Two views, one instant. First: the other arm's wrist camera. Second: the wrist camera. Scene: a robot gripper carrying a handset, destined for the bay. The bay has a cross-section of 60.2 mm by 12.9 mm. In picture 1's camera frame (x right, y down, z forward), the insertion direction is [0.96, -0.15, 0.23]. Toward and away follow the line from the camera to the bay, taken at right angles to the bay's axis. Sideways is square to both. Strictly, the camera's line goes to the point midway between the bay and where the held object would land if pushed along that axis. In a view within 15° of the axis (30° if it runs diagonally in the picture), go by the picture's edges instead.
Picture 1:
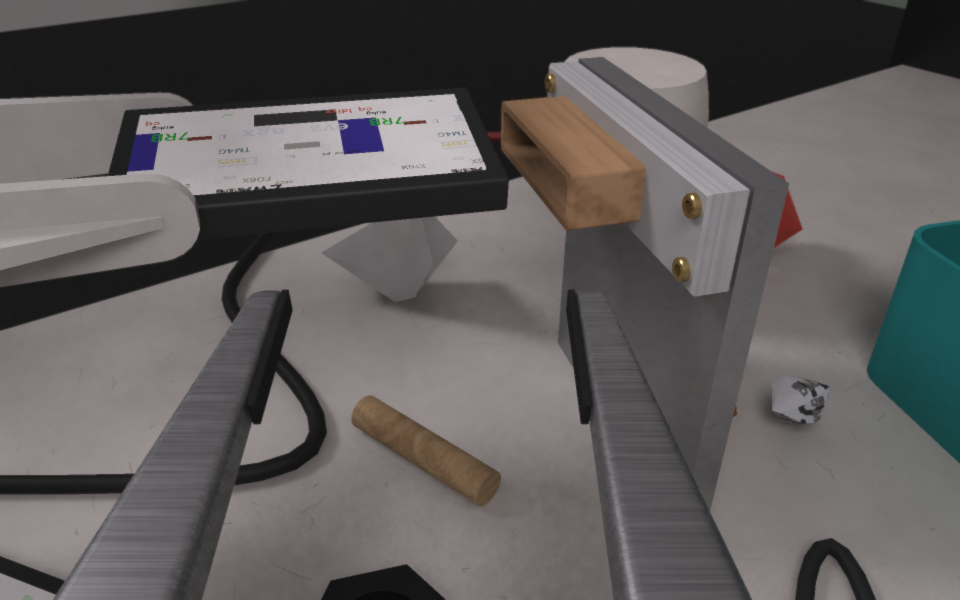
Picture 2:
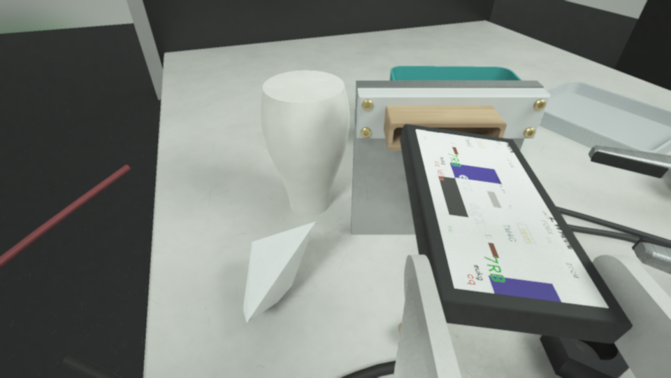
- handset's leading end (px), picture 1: (484, 144)
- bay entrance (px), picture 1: (531, 160)
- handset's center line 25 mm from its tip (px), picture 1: (403, 150)
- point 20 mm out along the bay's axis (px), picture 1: (470, 167)
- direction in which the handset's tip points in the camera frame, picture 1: [0.98, -0.12, 0.19]
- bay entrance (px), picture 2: (445, 137)
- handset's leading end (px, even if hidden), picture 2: (456, 140)
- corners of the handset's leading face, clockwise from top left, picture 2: (404, 123), (513, 139), (505, 156), (399, 140)
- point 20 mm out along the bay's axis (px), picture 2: (454, 156)
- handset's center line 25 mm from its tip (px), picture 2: (467, 167)
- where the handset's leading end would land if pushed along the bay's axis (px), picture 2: (448, 125)
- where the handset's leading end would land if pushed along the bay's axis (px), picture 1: (533, 139)

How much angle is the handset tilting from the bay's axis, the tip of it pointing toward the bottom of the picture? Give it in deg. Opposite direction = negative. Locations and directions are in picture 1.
1

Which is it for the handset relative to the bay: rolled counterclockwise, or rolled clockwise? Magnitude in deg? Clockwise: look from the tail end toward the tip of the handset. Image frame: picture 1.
8° clockwise

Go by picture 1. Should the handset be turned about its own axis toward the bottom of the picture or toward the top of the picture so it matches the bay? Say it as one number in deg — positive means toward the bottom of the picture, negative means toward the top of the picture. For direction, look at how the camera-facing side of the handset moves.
-8

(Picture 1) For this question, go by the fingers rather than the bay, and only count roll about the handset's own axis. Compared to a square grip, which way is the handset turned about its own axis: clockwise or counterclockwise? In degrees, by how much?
8° clockwise

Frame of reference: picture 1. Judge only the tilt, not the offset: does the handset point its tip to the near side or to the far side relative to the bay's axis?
near side

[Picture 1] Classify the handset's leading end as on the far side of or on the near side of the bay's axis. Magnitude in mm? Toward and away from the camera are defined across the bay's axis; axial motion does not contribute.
3.2 mm to the near side

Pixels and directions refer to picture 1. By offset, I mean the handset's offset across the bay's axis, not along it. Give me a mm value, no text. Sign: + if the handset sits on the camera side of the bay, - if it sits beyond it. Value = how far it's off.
3.2
